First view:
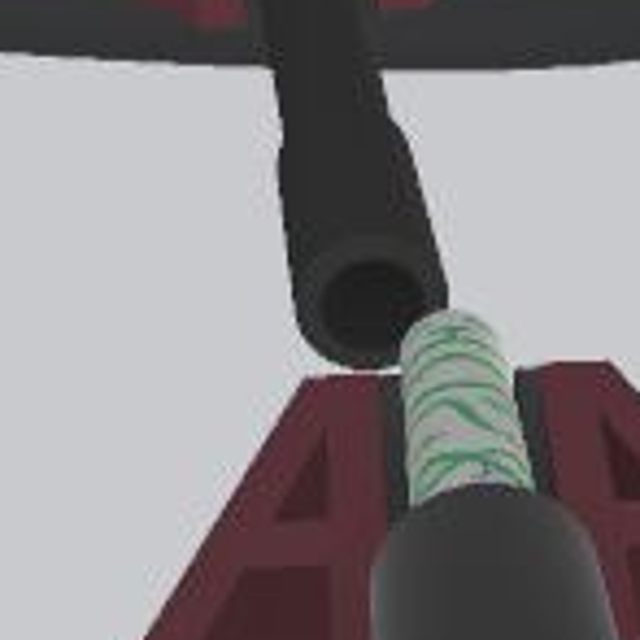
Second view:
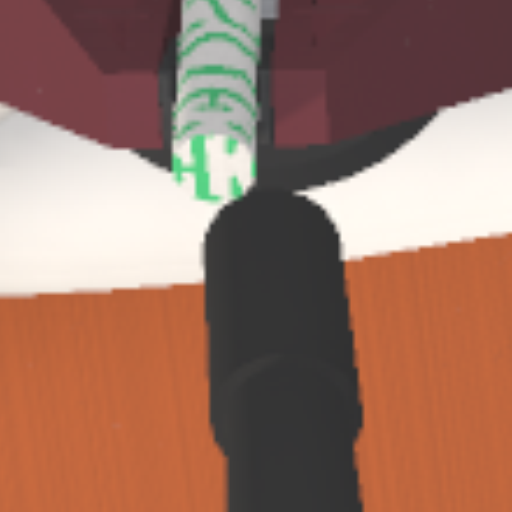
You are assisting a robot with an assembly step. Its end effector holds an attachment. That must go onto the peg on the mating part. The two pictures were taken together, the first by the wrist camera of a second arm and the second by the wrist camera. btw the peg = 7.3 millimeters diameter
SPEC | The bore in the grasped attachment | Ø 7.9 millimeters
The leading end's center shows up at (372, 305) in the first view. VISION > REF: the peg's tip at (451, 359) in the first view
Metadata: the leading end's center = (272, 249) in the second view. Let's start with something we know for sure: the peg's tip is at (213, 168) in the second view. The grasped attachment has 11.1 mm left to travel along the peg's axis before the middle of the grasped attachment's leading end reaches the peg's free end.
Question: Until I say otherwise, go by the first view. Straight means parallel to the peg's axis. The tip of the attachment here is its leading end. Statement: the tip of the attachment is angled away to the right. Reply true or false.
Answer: true
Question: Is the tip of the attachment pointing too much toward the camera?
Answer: No
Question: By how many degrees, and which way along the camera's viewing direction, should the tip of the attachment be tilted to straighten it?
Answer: 10° toward the camera
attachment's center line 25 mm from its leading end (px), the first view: (344, 164)
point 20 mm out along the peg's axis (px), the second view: (205, 326)
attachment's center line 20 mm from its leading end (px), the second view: (283, 384)
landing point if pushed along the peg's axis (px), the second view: (274, 164)
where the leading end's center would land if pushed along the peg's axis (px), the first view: (375, 359)
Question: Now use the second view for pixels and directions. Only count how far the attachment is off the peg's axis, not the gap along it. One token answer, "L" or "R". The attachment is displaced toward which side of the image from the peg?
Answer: R
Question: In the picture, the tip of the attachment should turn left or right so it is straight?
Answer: right
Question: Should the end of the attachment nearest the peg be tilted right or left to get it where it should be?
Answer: right
